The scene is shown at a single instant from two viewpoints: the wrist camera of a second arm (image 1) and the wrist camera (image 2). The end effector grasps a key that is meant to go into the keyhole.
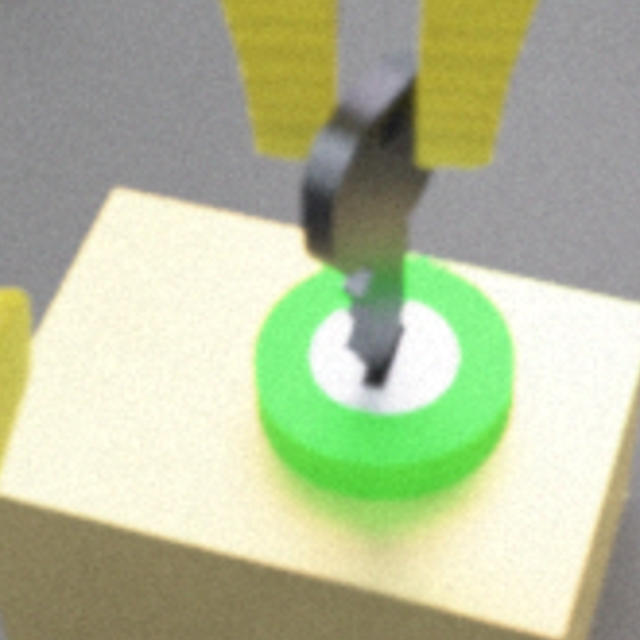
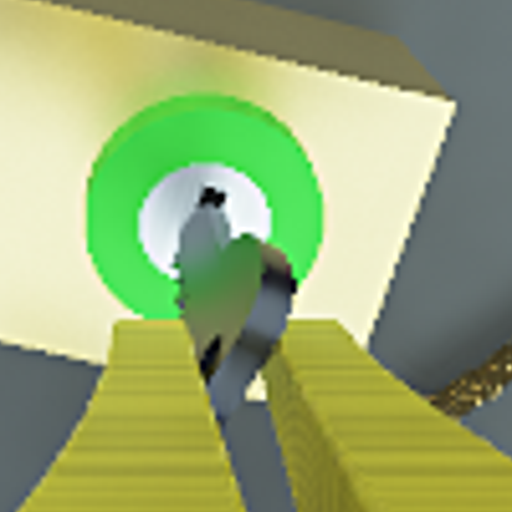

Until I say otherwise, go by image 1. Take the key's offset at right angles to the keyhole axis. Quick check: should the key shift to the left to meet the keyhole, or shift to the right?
It should shift to the right.
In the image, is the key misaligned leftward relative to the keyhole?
Yes
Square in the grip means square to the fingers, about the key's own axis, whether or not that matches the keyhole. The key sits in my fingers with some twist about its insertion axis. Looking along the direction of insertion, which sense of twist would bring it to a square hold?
Counterclockwise
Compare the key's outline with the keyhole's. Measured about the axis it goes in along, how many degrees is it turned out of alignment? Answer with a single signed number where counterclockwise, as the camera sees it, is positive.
-15 degrees
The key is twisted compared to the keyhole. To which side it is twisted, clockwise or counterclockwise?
Clockwise
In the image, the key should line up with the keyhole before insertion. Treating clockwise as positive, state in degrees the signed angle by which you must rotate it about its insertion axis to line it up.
-15°
